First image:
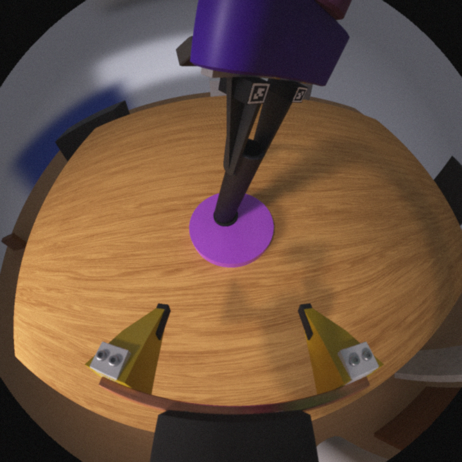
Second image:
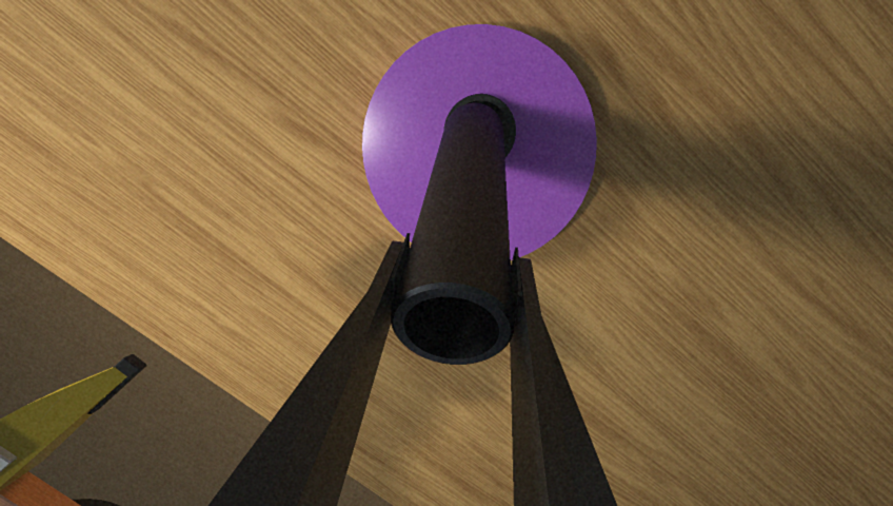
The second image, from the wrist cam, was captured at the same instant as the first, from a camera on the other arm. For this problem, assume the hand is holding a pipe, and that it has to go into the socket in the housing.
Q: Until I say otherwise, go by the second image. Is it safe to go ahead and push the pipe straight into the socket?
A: Not yet. Swing the pipe's back end 4 degrees left and 14 degrees up in the image, pivoting on its leading end. Shift the pipe 2.6 mm right. Then push it straight in.
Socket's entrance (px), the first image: (225, 214)
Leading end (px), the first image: (224, 213)
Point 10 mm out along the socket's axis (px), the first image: (225, 210)
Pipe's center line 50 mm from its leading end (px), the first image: (230, 196)
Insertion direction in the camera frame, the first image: [0.00, 0.49, 0.87]
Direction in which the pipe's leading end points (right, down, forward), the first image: [-0.23, 0.38, 0.90]
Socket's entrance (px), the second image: (479, 133)
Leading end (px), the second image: (473, 133)
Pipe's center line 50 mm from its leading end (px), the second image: (468, 174)
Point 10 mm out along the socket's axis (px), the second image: (477, 135)
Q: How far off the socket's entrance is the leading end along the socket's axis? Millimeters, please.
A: Hard to tell at this size: probably 0 to 12 mm. A closer look would settle it.
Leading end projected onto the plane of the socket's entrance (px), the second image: (474, 132)
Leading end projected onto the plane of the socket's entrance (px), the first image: (224, 215)
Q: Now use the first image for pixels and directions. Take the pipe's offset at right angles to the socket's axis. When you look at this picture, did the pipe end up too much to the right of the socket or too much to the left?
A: left
